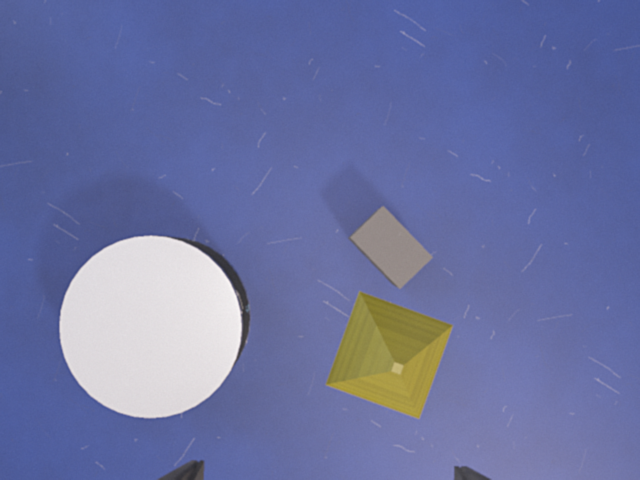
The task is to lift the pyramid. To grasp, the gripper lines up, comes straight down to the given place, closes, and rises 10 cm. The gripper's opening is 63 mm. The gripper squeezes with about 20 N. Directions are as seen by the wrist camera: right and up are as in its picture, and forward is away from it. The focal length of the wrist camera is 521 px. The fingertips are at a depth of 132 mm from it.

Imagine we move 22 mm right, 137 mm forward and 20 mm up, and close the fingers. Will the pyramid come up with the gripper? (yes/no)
no
